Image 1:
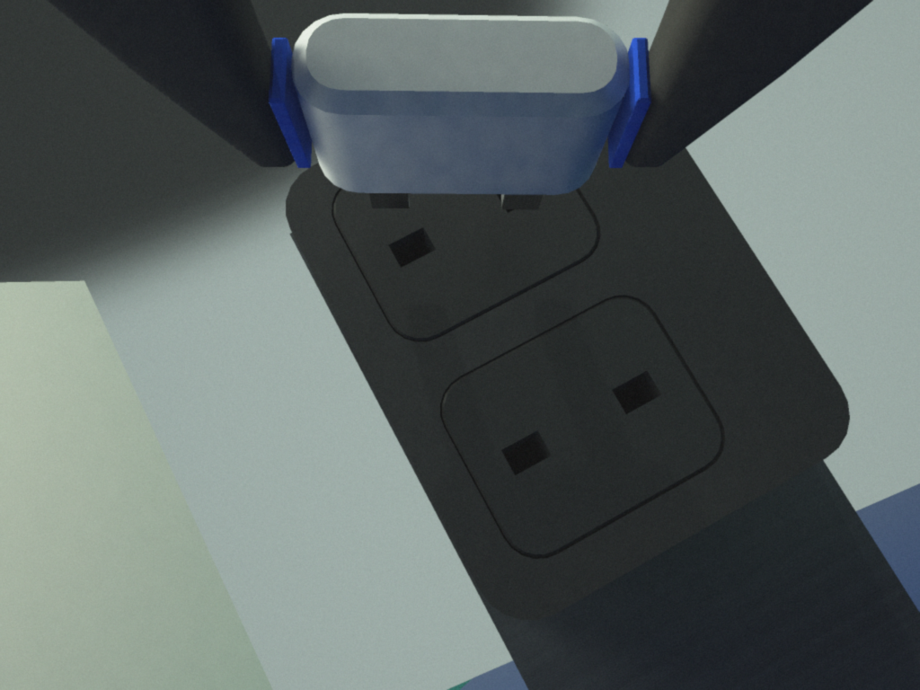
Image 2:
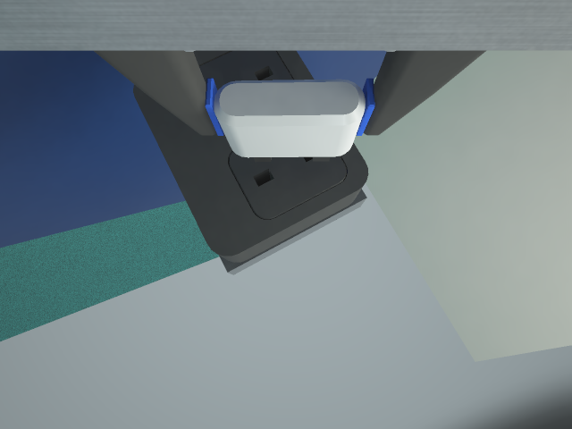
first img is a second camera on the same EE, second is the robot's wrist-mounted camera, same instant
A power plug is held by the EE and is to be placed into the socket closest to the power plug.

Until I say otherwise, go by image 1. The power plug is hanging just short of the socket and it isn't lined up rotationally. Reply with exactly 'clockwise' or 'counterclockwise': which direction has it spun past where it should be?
clockwise

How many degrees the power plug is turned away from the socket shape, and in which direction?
28° clockwise

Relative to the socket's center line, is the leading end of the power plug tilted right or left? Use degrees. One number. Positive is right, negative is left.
-1

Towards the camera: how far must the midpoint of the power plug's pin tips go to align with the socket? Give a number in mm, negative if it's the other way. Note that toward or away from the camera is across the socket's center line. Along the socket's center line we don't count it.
0

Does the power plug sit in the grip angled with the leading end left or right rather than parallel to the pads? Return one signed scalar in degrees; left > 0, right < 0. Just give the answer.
+1
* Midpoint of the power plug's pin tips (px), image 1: (455, 199)
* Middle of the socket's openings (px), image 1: (465, 220)
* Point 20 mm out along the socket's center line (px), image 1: (466, 173)
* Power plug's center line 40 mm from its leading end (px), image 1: (461, 69)
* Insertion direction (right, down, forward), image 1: [0.00, 0.22, 0.98]
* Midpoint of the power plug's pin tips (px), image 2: (292, 157)
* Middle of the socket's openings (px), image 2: (287, 165)
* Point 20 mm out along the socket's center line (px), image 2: (287, 145)
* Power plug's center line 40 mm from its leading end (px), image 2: (289, 104)
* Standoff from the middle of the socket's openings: 9 mm
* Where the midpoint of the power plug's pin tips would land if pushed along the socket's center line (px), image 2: (291, 165)
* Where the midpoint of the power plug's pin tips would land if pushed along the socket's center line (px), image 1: (455, 219)
